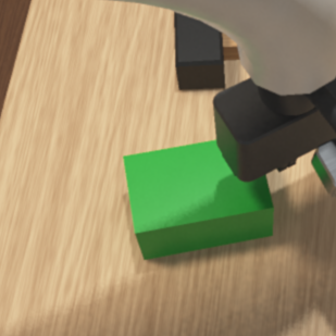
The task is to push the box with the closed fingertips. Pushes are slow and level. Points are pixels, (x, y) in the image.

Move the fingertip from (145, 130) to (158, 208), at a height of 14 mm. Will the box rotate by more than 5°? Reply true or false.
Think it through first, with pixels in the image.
In the image, it goes mostly down.
The center of mass is at (199, 197). Projected to the push's height, it's at (200, 204).
The push's line passes left of the center of mass.
Pushing down, left of the center of mass, turns it counterclockwise.
Answer: true
